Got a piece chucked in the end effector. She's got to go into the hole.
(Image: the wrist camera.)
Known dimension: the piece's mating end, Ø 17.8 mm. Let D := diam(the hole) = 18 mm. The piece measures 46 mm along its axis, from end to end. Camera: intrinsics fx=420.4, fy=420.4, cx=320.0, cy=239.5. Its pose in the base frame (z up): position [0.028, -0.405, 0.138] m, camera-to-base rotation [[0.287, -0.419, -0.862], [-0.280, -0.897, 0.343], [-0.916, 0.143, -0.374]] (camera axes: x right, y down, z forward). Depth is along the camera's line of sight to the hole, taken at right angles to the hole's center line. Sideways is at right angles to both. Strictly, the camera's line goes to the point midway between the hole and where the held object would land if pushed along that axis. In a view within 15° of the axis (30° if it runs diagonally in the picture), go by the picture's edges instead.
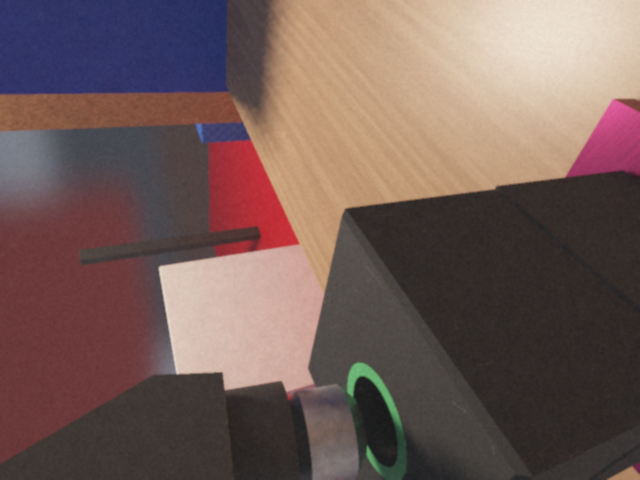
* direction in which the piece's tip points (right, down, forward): [0.97, -0.09, 0.24]
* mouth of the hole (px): [373, 420]
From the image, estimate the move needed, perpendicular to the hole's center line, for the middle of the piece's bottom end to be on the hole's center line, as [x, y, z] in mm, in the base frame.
[0.9, 0.3, 0.0]
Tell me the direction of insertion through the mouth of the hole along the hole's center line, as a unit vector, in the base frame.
[0.00, 0.00, -1.00]
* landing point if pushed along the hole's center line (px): [372, 421]
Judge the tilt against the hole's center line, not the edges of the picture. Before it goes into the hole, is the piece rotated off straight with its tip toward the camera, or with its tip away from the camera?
It's rotated with its tip toward the camera.
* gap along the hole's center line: 3.9 mm
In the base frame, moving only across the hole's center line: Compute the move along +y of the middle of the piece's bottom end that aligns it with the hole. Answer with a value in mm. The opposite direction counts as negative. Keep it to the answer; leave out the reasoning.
0.3
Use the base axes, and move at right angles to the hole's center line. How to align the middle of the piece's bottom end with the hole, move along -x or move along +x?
+x
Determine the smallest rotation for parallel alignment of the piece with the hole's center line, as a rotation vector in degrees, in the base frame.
[6, 6, 0]
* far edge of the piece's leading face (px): [349, 430]
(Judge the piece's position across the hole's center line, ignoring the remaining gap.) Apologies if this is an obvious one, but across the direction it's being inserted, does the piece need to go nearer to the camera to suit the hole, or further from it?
nearer
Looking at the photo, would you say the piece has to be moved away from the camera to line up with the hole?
No
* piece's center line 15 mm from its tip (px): [283, 442]
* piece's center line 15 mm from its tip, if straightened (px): [286, 451]
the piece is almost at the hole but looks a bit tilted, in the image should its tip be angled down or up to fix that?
its tip should be angled up.
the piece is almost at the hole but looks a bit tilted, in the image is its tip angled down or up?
its tip is angled down.
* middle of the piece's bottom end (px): [356, 427]
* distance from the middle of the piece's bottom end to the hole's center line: 0.9 mm
